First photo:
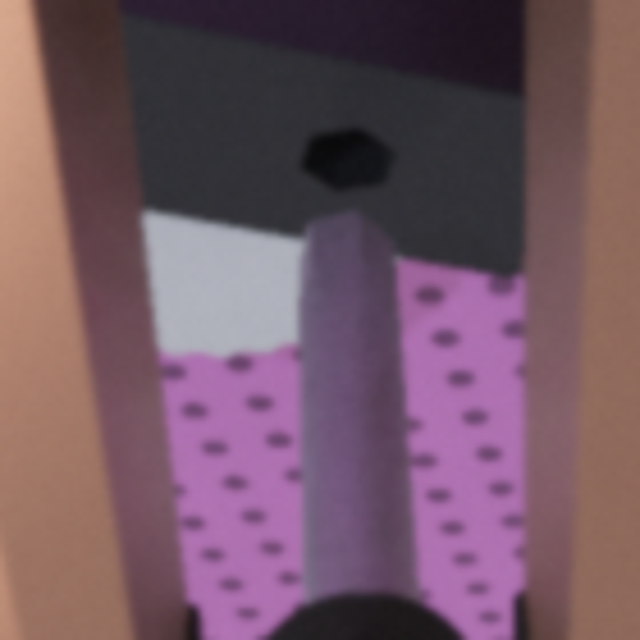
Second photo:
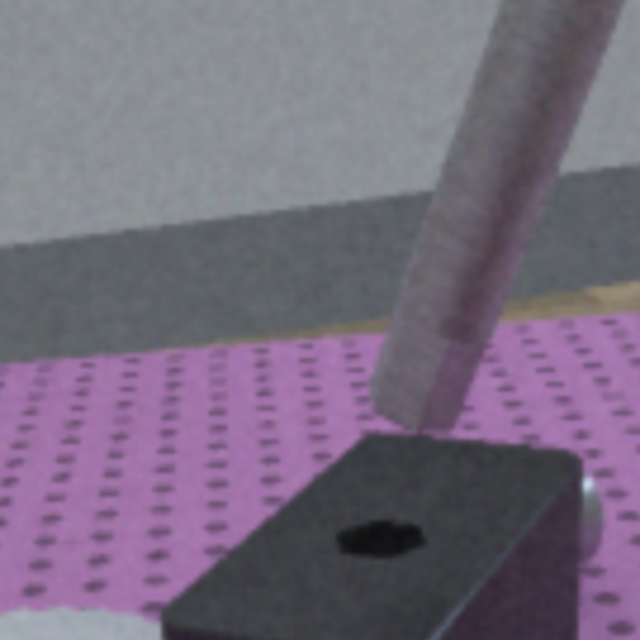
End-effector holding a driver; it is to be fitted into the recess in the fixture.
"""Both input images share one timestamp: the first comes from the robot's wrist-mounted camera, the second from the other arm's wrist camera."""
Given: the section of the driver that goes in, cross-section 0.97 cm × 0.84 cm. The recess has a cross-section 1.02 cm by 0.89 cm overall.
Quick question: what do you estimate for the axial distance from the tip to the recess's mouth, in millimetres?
13.3
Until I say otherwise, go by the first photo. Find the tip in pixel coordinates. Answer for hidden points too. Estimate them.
(346, 249)
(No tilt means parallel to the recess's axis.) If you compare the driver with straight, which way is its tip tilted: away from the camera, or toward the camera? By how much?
Away from the camera, 22 degrees
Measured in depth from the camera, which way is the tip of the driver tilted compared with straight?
Away from the camera
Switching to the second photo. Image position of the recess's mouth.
(380, 539)
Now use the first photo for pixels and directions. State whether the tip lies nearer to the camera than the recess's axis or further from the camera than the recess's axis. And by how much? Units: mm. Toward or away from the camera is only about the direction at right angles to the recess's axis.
3.4 mm nearer
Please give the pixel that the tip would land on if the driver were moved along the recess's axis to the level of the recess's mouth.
(347, 137)
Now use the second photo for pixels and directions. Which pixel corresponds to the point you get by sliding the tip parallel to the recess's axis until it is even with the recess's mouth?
(413, 539)
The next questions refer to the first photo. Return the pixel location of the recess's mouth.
(348, 160)
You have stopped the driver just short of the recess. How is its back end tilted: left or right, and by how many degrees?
Right, 2°
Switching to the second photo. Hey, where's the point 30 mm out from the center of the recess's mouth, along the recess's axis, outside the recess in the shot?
(366, 238)
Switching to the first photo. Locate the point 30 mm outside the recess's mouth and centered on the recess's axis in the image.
(345, 416)
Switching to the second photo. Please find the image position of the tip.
(408, 412)
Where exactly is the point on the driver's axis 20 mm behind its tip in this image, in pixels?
(482, 216)
